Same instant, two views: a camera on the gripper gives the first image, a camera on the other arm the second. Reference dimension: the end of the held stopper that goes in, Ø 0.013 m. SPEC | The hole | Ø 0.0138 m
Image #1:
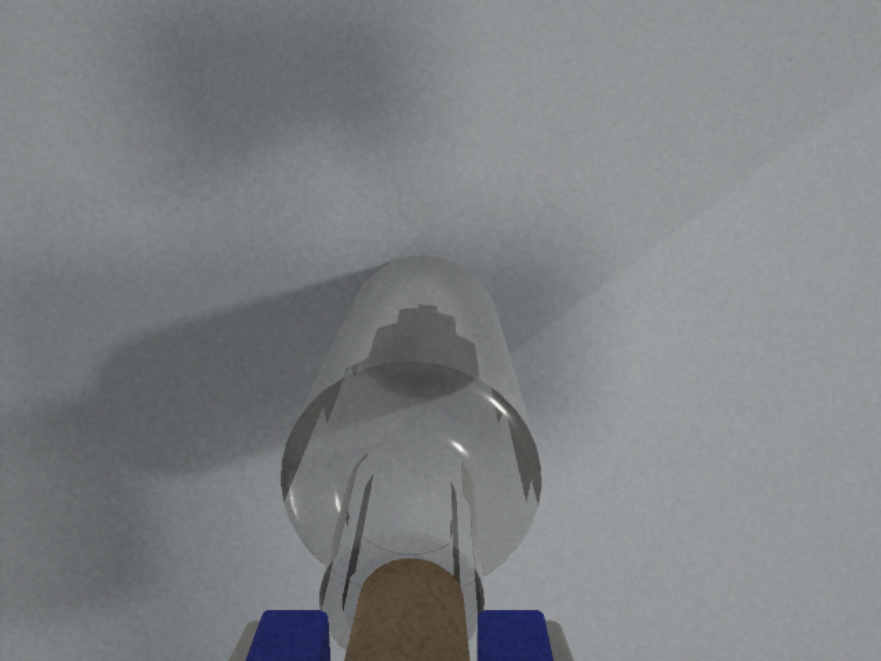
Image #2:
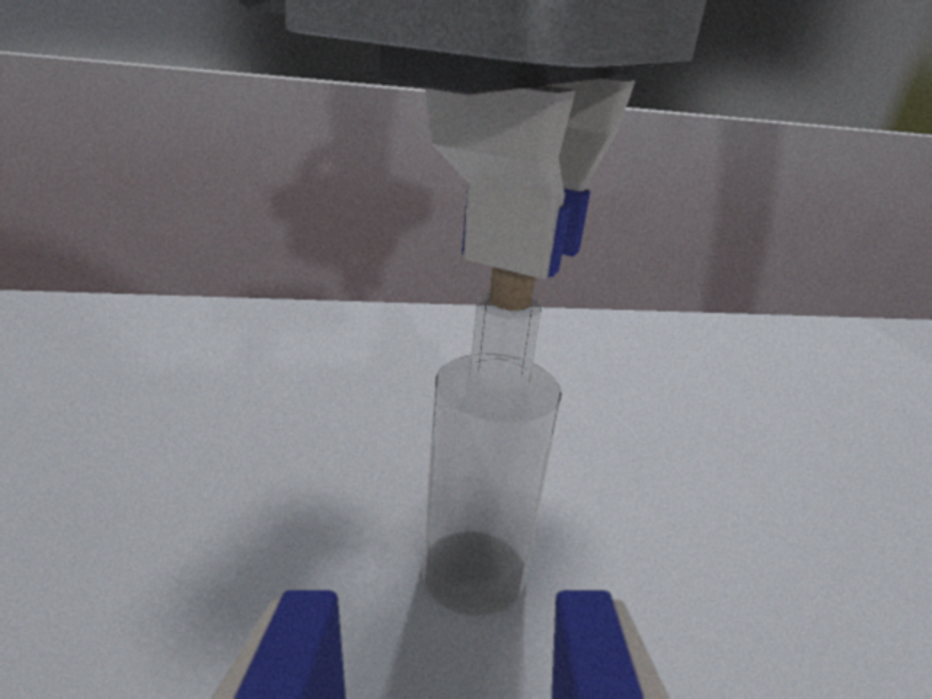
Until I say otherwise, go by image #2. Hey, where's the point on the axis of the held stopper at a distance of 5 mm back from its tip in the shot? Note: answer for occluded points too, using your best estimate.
[512, 286]

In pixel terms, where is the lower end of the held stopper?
[510, 302]

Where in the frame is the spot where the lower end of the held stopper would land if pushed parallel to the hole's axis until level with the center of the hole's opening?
[509, 302]

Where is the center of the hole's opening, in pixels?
[509, 303]

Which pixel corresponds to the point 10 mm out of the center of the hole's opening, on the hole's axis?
[513, 272]

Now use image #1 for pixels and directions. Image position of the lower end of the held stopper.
[411, 603]

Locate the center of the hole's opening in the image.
[401, 604]

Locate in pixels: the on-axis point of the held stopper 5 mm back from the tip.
[409, 634]

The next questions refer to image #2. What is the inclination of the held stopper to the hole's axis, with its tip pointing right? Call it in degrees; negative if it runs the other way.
0.0

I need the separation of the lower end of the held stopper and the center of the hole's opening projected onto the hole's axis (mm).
0

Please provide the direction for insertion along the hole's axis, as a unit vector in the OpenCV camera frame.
[-0.10, 0.87, 0.49]

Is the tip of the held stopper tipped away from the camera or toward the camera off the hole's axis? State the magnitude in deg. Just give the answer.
0.0°

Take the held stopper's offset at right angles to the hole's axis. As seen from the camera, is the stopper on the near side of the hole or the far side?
far

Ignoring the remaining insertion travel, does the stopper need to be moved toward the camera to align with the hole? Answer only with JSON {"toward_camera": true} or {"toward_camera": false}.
{"toward_camera": true}

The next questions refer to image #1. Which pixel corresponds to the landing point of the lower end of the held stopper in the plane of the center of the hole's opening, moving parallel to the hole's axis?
[411, 603]
